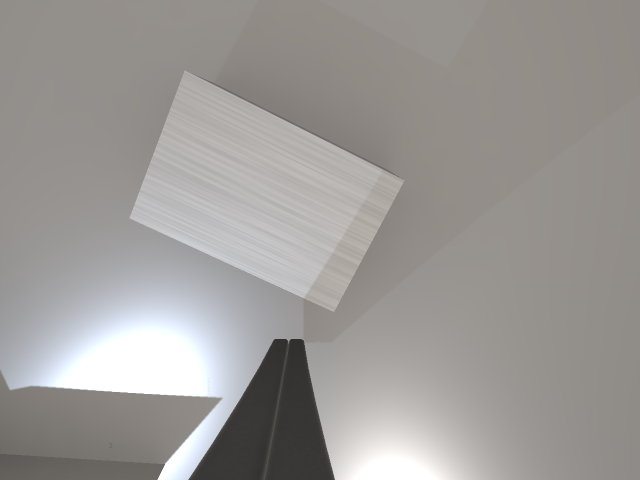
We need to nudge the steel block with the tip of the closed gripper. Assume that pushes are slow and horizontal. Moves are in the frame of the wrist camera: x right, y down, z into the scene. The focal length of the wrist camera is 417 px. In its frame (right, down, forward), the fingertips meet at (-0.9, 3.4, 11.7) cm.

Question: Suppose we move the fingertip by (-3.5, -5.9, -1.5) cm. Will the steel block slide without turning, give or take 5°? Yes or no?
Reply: No
